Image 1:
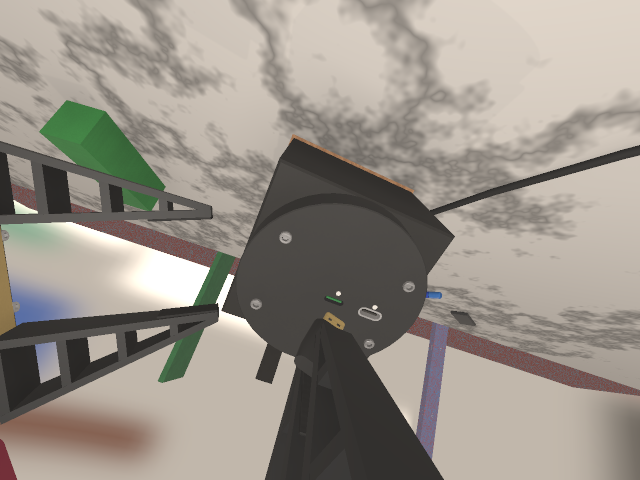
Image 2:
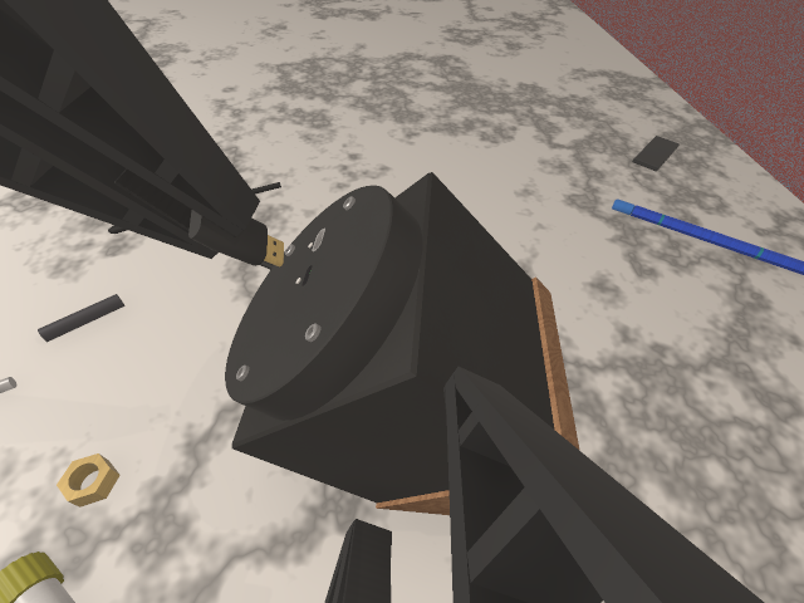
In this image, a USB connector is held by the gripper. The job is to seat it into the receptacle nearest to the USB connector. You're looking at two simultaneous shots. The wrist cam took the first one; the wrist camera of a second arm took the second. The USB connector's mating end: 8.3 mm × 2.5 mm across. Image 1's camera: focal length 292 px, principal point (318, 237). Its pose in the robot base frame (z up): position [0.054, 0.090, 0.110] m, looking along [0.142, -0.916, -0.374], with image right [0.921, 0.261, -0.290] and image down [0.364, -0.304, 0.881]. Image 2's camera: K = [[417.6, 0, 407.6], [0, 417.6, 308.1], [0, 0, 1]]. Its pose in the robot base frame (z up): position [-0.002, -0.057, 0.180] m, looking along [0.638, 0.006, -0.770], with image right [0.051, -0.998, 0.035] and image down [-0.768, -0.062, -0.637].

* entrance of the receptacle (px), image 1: (333, 300)
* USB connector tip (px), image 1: (335, 319)
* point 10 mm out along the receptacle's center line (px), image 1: (335, 317)
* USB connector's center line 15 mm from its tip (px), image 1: (322, 345)
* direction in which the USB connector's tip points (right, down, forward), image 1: [0.34, -0.34, 0.88]
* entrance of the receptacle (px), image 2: (307, 275)
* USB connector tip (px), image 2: (281, 254)
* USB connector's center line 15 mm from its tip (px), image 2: (234, 234)
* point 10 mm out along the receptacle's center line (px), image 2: (279, 256)
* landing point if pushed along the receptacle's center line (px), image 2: (308, 273)
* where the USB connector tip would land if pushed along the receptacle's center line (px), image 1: (334, 302)
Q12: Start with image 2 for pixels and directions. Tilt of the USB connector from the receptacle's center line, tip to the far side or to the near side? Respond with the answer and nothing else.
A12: far side
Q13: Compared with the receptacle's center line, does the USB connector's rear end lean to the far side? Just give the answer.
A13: no
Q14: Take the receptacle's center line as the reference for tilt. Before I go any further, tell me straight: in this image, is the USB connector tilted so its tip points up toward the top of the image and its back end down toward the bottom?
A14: Yes
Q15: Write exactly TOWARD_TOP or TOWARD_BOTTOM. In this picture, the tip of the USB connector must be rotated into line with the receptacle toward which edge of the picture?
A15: TOWARD_BOTTOM
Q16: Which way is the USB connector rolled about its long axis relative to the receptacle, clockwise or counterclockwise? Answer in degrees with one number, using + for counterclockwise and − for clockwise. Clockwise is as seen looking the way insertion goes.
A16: -3
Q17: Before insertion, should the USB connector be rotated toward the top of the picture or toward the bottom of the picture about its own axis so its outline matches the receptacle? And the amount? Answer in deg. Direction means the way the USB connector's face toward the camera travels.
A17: 3° up
